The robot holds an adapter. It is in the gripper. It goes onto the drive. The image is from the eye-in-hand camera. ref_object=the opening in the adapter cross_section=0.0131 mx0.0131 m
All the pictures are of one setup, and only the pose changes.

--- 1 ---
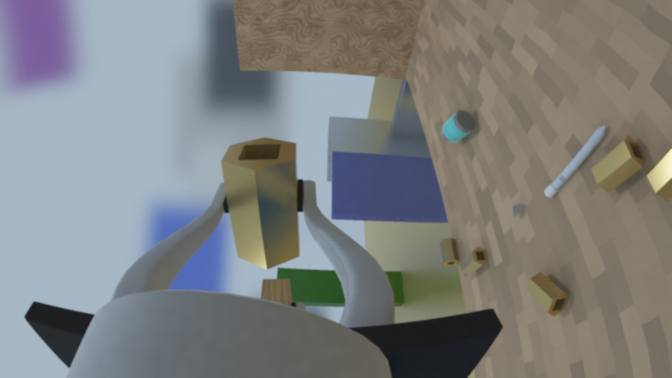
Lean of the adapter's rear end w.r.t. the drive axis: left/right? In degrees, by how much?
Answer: 0.0°
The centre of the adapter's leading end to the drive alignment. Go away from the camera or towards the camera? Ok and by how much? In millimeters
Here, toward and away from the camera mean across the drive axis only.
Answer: 0.0 mm
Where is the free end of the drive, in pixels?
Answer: (275, 288)

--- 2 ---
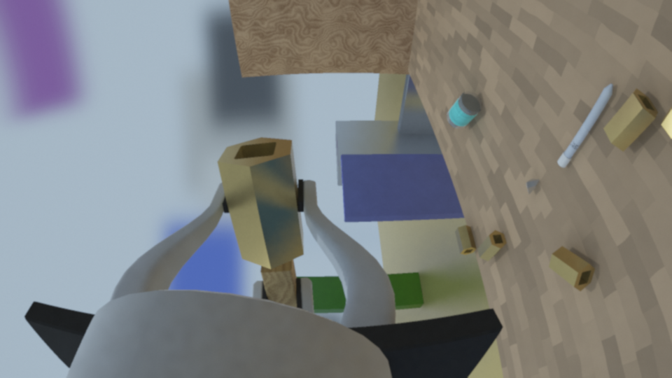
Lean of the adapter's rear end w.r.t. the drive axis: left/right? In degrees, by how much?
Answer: left, 0.1°
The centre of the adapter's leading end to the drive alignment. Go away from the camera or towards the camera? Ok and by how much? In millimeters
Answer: towards, 0.1 mm
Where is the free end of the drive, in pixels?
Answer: (276, 261)

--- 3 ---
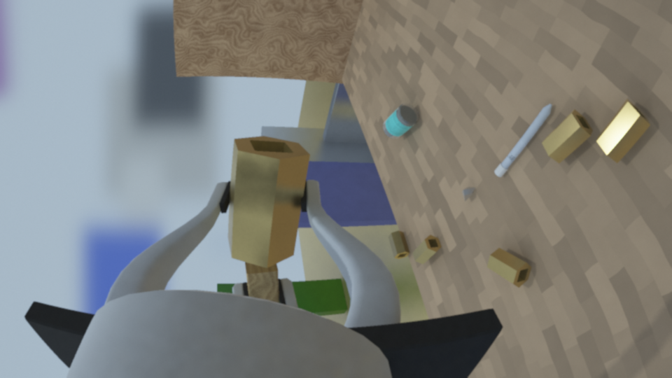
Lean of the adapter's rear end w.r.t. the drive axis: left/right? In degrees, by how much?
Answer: right, 6.9°
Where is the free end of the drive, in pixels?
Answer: (260, 262)

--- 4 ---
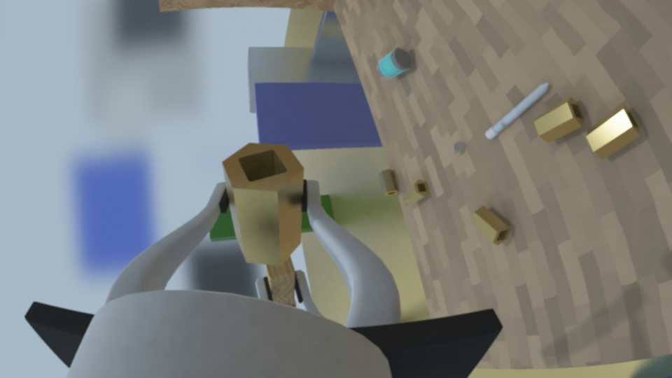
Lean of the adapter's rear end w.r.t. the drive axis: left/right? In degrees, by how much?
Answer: left, 0.5°
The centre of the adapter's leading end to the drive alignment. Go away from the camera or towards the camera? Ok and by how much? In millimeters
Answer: away, 3.0 mm
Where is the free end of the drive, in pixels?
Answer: (279, 264)
